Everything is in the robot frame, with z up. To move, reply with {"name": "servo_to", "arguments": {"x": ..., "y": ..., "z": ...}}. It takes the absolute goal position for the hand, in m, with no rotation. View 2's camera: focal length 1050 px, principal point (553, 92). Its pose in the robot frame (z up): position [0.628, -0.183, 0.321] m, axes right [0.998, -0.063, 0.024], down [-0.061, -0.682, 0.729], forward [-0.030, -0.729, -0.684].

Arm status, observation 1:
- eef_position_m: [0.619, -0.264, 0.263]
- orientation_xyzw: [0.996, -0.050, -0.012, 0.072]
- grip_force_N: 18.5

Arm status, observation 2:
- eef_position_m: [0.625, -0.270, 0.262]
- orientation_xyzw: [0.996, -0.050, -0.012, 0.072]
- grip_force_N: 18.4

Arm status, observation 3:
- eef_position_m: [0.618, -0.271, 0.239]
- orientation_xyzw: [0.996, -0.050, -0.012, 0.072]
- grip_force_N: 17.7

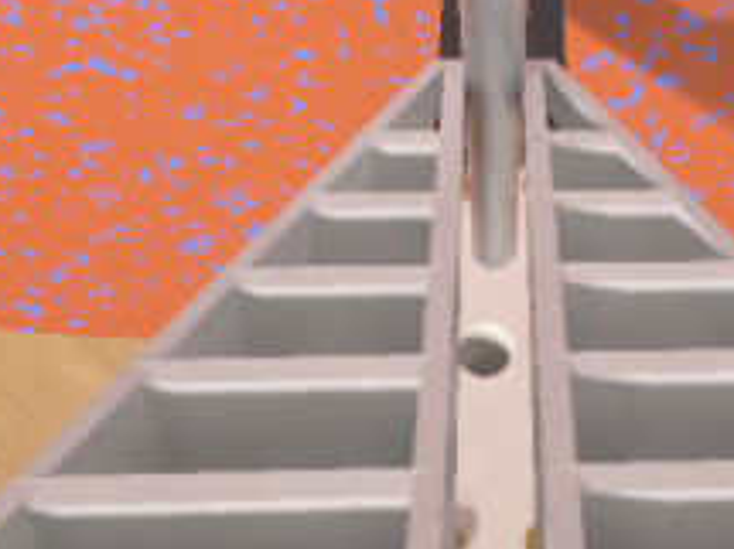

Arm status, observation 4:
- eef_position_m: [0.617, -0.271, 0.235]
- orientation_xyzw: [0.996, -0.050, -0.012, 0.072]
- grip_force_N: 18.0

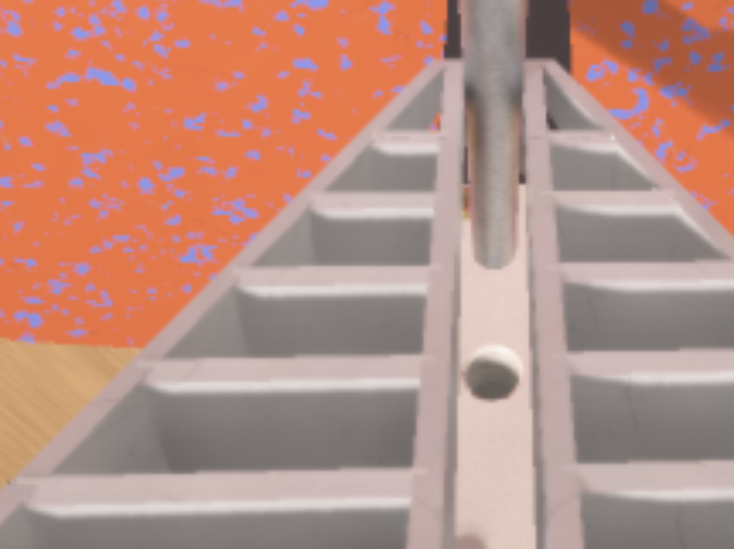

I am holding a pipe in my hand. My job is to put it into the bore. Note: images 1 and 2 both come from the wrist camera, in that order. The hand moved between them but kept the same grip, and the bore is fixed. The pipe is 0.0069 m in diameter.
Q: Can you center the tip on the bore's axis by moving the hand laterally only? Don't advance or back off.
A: {"name": "servo_to", "arguments": {"x": 0.617, "y": -0.271, "z": 0.241}}
